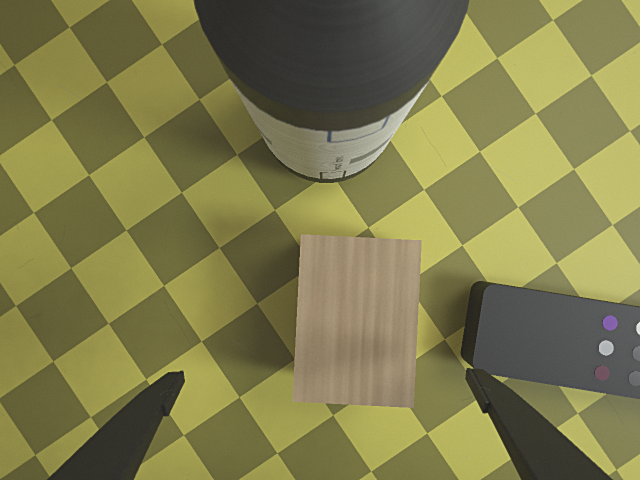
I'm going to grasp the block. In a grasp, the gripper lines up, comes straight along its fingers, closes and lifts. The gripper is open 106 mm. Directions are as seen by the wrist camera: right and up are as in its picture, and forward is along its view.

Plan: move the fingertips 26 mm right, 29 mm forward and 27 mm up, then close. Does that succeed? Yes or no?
Yes
